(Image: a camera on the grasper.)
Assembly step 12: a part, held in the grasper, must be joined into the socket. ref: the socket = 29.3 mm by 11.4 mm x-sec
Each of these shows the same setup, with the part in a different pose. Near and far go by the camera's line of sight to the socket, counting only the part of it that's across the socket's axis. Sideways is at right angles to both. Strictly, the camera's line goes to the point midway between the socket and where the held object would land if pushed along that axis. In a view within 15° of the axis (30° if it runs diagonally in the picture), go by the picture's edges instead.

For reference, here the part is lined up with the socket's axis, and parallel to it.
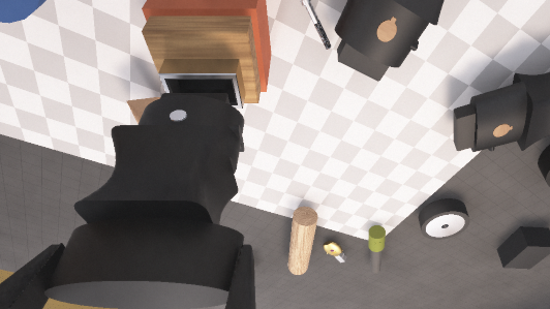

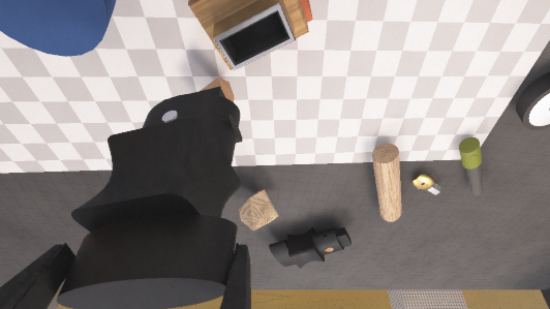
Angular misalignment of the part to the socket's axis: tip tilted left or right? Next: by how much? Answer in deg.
6° right
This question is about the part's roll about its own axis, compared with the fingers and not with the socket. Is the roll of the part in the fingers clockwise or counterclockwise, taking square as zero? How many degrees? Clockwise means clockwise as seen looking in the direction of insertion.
13° counterclockwise
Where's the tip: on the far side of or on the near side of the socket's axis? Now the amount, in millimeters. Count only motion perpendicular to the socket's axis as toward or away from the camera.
17.7 mm to the far side
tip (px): (197, 103)
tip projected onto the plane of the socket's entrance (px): (201, 65)

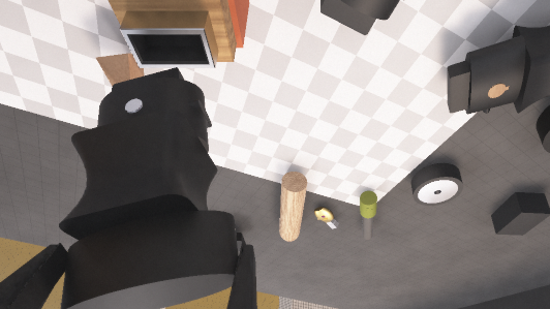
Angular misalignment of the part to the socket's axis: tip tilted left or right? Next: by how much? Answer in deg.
9° left
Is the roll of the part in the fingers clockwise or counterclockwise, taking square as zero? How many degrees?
8° counterclockwise
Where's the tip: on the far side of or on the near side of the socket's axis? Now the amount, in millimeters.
8.2 mm to the far side
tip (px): (152, 86)
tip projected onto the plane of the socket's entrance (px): (160, 61)

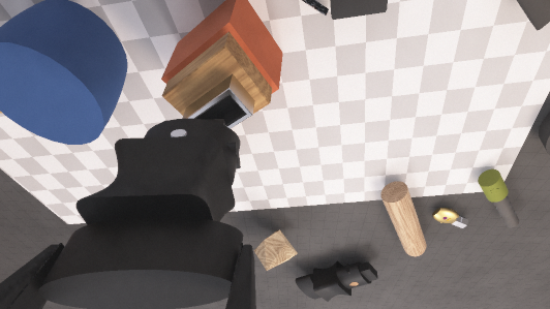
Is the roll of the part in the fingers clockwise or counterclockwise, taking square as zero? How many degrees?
0°
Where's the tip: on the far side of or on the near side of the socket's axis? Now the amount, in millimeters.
1.5 mm to the near side
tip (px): (197, 130)
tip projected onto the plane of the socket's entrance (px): (203, 110)

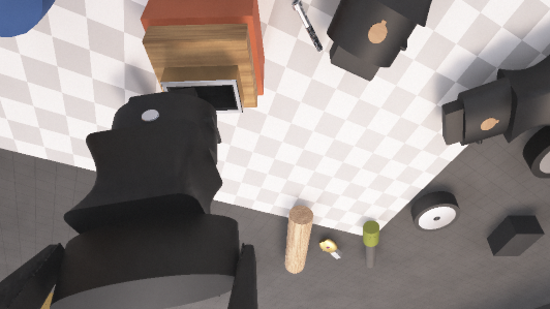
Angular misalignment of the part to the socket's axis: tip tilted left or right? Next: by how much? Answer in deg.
5° left
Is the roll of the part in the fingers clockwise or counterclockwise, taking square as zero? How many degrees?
3° counterclockwise
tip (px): (167, 102)
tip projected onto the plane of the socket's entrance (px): (171, 89)

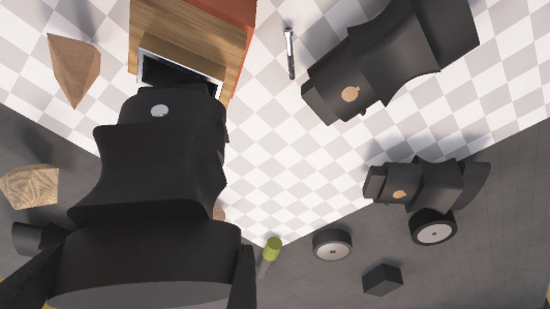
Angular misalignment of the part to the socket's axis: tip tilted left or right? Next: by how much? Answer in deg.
3° left
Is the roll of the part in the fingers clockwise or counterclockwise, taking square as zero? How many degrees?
0°
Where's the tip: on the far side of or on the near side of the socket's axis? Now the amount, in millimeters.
2.2 mm to the far side
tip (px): (177, 95)
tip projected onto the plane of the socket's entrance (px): (179, 87)

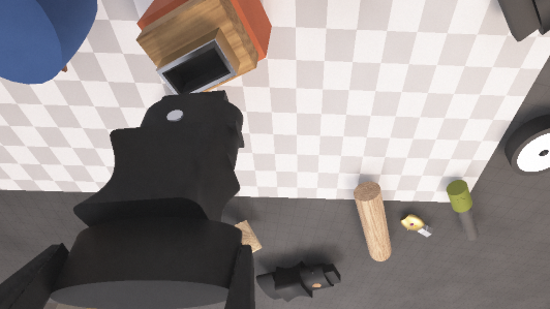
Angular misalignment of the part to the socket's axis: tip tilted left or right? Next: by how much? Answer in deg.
2° left
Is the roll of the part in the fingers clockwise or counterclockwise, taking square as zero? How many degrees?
6° counterclockwise
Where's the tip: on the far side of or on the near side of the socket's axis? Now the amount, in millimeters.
0.5 mm to the far side
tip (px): (199, 103)
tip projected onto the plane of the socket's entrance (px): (207, 80)
